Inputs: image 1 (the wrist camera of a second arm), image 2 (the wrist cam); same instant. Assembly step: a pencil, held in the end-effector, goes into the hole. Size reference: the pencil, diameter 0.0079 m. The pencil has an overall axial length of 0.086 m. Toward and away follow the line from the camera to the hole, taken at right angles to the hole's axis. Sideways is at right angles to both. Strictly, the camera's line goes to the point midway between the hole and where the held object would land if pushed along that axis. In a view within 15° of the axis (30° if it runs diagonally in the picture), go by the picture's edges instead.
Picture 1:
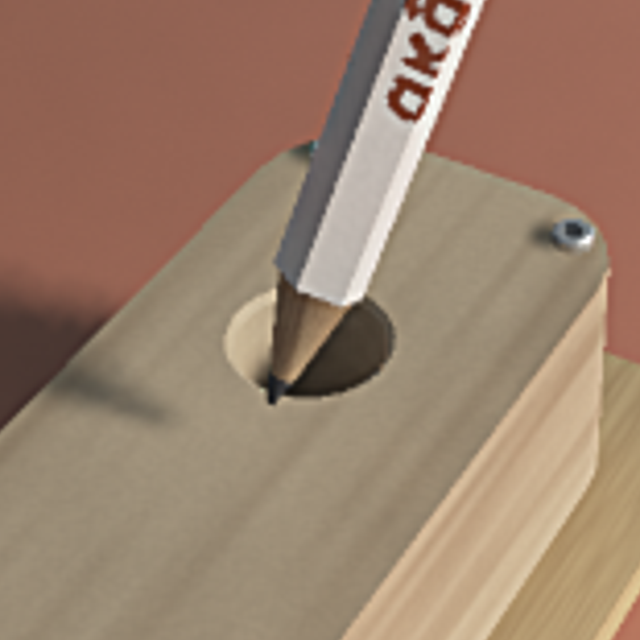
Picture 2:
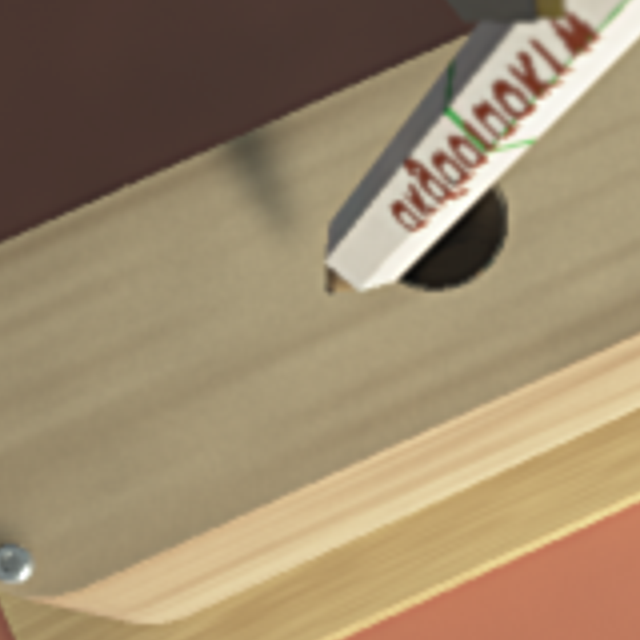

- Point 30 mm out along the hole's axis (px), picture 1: [271, 46]
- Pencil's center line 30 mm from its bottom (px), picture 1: [396, 79]
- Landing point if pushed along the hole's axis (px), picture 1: [276, 441]
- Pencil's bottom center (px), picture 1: [270, 403]
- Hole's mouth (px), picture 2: [435, 220]
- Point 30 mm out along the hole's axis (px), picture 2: [366, 72]
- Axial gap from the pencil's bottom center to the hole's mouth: 5 mm
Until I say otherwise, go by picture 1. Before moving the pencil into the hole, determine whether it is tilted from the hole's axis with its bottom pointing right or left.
Left
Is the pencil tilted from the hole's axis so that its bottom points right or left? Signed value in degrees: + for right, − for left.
-27
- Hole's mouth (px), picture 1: [310, 339]
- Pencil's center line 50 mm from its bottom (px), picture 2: [515, 76]
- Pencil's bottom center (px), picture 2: [329, 289]
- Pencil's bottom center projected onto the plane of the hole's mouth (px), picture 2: [341, 305]
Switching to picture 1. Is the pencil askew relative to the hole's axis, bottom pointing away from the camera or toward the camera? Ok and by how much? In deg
Toward, 14°
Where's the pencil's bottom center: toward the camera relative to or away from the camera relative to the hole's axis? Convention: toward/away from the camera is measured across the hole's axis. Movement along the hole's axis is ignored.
Toward
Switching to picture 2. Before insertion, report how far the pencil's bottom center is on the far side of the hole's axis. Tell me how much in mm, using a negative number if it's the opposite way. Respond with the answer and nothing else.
-3
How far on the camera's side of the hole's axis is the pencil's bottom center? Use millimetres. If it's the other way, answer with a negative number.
3
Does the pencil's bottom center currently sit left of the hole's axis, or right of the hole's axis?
Left
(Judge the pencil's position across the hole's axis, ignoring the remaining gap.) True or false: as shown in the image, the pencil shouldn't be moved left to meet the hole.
True
